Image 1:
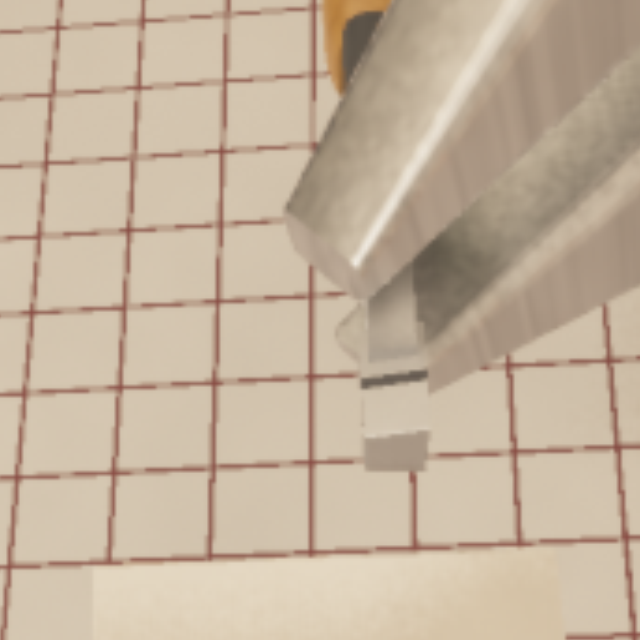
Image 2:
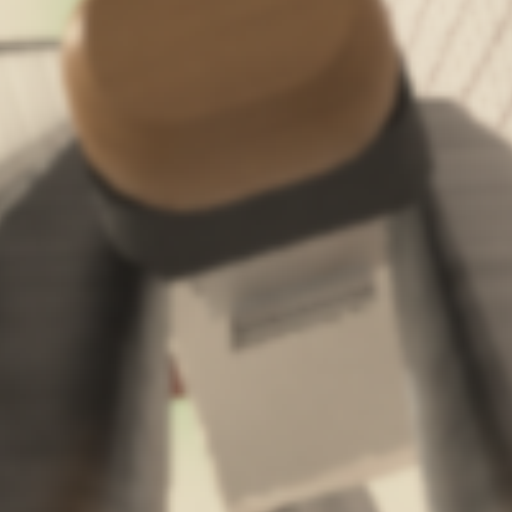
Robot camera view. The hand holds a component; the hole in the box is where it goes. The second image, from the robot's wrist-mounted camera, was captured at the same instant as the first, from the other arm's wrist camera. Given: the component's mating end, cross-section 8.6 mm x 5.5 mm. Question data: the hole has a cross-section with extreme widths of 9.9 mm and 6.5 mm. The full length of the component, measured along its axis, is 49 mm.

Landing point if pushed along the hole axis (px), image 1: (405,599)
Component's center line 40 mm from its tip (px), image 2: (240,94)
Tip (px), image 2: (300,282)
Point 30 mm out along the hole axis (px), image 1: (354,285)
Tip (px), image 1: (396,453)
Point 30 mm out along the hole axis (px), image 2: (285,170)
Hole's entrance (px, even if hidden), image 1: (372,600)
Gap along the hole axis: 13 mm

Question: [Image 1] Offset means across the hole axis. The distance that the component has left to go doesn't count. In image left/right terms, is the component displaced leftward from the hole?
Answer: No
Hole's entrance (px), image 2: (285,287)
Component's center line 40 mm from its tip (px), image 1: (372,47)

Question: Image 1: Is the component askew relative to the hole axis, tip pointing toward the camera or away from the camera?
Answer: Away

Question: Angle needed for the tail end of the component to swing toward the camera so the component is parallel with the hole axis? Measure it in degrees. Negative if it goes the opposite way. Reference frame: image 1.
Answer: -4
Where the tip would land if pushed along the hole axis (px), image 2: (298,322)
